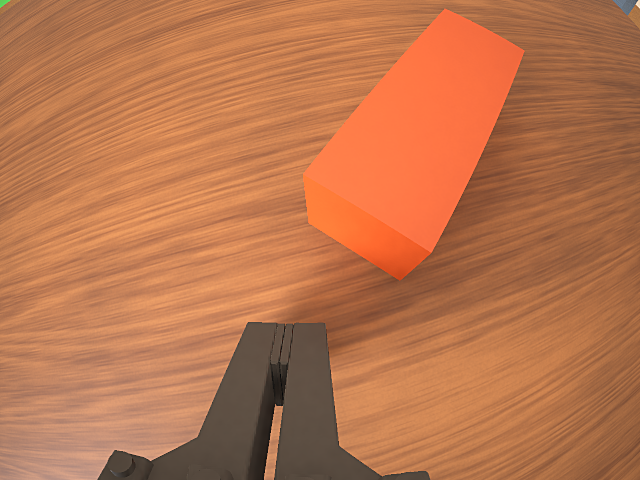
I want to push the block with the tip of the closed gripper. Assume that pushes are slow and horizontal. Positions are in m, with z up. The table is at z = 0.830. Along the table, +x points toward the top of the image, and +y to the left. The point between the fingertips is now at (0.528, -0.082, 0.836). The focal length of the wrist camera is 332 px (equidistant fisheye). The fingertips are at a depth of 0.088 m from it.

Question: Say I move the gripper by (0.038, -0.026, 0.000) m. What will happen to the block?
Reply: It slides along with almost no turn.

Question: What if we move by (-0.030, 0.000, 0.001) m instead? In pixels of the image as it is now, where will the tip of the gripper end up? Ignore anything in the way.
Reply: (287, 448)

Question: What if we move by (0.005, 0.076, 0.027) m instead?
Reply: (15, 295)

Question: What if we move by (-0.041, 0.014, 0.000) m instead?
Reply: (240, 478)
